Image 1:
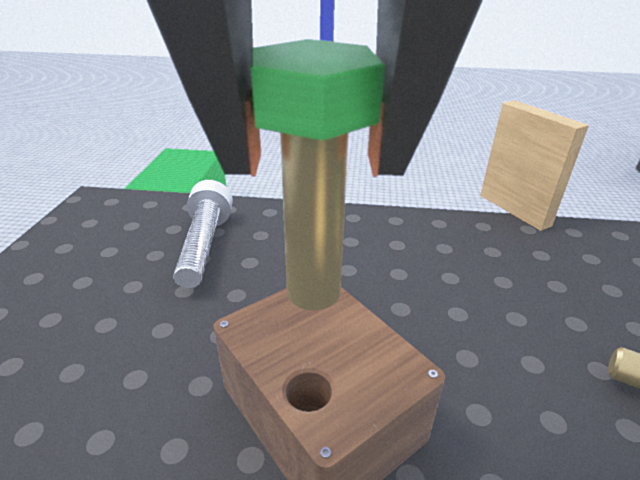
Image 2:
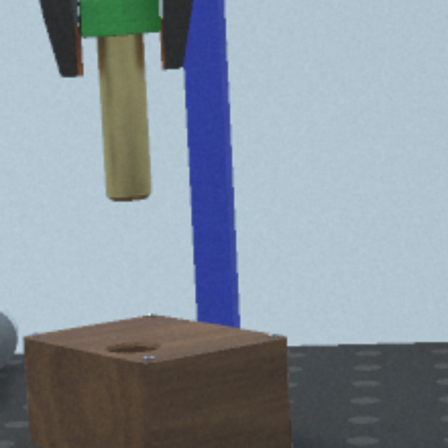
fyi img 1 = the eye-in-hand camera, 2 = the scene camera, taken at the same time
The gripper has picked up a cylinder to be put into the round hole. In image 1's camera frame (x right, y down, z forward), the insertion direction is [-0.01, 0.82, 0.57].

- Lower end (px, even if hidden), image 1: (313, 295)
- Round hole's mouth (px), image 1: (308, 389)
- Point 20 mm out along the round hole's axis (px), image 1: (308, 359)
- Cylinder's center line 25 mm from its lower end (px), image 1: (313, 238)
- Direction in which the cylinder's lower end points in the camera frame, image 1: [-0.01, 0.80, 0.60]
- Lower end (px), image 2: (129, 199)
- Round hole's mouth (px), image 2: (133, 347)
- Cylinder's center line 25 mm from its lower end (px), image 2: (125, 137)
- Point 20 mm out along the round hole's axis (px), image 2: (130, 300)
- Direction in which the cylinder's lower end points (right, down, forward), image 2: [0.08, 0.98, 0.19]
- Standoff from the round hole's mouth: 63.3 mm
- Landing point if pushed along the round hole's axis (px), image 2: (138, 350)
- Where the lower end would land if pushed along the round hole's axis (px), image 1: (313, 404)

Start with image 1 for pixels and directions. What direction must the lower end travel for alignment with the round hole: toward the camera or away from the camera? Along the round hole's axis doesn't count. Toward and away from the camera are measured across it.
Away

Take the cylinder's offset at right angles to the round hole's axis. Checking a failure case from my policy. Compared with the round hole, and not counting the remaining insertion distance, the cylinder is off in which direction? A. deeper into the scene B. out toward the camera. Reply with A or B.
B

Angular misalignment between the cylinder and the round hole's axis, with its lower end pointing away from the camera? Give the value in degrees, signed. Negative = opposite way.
2

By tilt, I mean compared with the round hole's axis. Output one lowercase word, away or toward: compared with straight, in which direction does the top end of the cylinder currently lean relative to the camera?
toward

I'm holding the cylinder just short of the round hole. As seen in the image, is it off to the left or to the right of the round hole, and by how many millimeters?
To the right, 2.1 mm

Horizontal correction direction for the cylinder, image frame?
left
